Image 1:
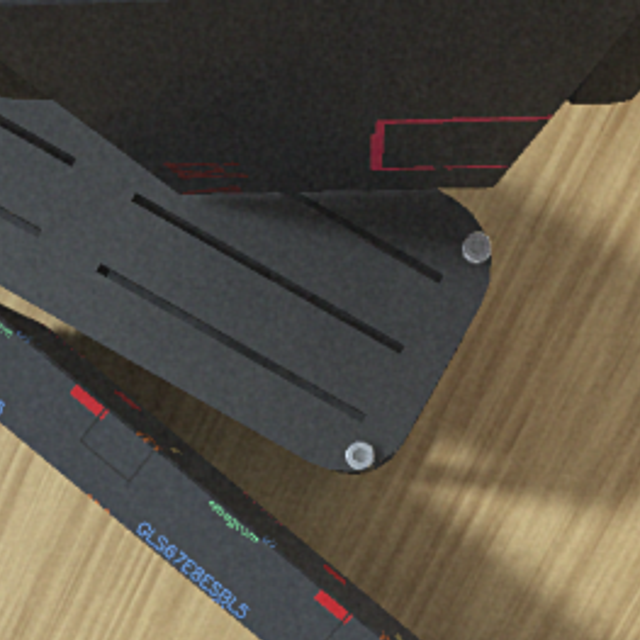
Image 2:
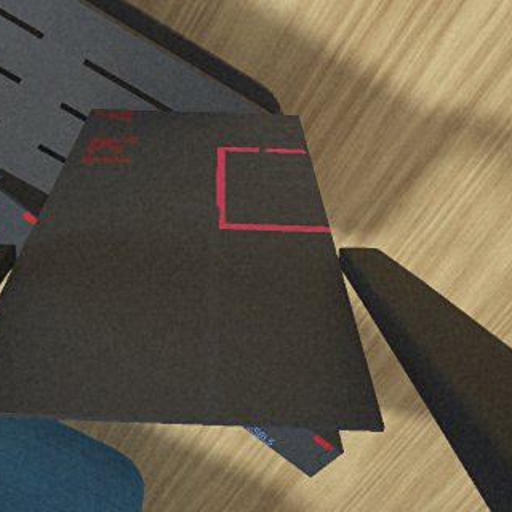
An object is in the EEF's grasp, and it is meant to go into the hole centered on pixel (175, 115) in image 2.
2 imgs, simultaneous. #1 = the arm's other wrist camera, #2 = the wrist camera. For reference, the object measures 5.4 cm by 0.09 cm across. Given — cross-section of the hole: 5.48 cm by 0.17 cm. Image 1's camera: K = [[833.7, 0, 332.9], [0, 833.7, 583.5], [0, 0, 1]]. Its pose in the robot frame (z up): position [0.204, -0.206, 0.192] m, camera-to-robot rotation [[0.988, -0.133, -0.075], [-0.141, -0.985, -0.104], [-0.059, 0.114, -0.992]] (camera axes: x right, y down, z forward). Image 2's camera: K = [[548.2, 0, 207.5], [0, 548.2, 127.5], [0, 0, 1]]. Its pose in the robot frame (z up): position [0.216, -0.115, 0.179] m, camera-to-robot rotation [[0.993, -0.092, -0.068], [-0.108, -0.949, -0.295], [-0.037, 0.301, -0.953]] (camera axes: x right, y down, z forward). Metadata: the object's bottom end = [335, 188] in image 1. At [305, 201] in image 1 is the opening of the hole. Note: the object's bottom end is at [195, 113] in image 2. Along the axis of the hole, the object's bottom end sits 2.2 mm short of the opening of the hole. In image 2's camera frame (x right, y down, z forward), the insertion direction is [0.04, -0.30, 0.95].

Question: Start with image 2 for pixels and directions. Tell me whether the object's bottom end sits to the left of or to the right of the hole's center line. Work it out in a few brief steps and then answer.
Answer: Tip at [195, 113], hole at [175, 115]
Gap along the axis ≈ 2.2 mm
Pushed straight in, it lands at [195, 110]
Its miss has a component of 18.2 px to the right
Scale that way ≈ 3.77 px/mm
Offset = 18.2 / 3.77 = 4.8 mm
So: right
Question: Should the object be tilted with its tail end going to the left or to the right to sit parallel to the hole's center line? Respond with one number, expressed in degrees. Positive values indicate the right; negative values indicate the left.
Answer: -3
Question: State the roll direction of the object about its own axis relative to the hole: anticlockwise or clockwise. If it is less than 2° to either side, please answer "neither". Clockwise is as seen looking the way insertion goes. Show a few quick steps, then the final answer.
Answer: Across its tip, its midline runs from [97, 110] to [293, 116]
Matched to the hole, that would run from [106, 64] to [276, 157]
So it's rolled about 30° anticlockwise
So: anticlockwise
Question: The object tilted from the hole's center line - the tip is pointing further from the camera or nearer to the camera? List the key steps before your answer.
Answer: If it were straight, the object would be seen about 16° from end-on
It's seen about 26° from end-on
Its tail end leans 26 - 16 = 10° further from the camera, so its tip points nearer to the camera
So: nearer
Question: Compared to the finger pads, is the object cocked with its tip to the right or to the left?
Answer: right
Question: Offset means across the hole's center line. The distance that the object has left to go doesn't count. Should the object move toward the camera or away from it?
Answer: away
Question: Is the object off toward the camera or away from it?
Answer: toward
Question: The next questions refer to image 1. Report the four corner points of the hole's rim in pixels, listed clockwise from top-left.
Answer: [174, 121], [441, 273], [436, 282], [170, 130]
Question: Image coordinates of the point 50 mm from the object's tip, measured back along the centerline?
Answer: [318, 114]
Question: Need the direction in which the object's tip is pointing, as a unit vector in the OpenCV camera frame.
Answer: [0.04, -0.28, 0.96]
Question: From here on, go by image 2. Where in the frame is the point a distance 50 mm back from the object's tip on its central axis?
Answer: [182, 234]
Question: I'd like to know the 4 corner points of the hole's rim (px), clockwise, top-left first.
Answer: [88, 59], [262, 162], [258, 167], [85, 65]
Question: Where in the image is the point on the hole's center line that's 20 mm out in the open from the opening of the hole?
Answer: [167, 139]
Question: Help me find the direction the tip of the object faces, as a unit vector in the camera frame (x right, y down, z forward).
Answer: [0.03, -0.46, 0.89]
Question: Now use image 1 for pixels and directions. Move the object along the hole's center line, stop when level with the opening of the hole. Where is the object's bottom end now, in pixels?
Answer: [336, 193]
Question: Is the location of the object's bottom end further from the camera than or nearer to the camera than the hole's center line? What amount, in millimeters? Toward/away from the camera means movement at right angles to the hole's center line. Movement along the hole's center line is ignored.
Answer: further, 0.2 mm
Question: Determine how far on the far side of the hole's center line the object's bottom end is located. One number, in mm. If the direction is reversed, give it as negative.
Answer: 0.2
